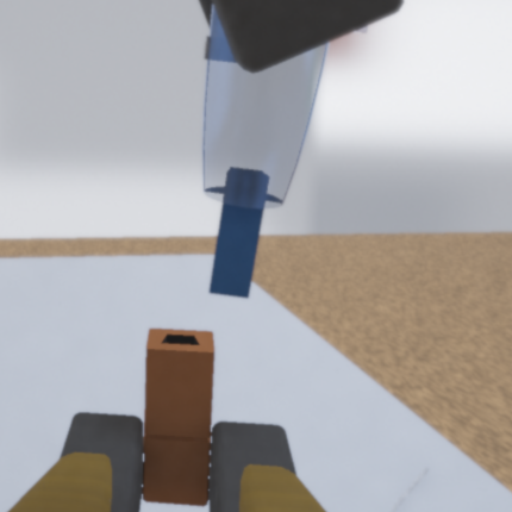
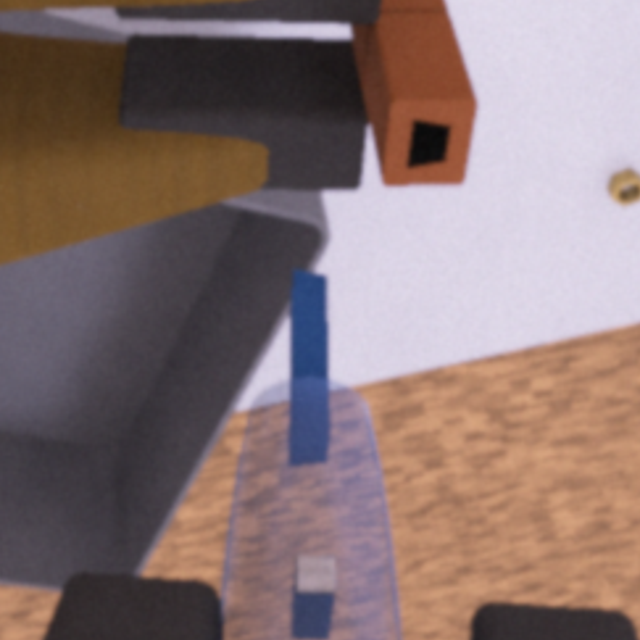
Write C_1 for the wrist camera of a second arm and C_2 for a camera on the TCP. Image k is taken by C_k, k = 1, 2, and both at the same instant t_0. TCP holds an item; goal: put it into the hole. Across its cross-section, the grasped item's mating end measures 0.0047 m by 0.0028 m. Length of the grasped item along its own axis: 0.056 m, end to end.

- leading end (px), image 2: [309, 287]
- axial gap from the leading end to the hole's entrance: 11 mm
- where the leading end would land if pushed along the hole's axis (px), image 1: [223, 378]
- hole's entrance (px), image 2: [429, 144]
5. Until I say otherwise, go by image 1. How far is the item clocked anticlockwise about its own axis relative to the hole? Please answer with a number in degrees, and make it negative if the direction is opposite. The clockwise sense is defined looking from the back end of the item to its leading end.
0
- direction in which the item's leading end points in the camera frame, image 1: [-0.10, 0.95, 0.28]
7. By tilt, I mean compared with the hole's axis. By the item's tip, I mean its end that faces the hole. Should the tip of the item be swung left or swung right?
It should be swung right.
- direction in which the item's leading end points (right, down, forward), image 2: [0.02, -0.69, 0.73]
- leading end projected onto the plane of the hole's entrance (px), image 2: [296, 194]
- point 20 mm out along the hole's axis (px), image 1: [185, 199]
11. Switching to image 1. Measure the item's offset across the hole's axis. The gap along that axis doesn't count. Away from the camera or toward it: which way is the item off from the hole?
toward
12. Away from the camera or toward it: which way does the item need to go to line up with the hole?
away
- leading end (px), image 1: [227, 291]
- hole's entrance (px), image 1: [180, 339]
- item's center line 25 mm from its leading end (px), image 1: [262, 77]
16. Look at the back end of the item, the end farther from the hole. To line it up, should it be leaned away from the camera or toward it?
Away
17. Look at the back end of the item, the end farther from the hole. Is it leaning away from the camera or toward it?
Toward it
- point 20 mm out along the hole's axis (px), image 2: [474, 320]
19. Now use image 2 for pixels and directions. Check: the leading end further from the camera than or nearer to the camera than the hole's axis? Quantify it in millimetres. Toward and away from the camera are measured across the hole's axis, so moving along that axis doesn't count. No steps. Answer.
further, 3 mm
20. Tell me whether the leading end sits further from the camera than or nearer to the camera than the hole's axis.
further
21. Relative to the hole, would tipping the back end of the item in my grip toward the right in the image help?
Yes
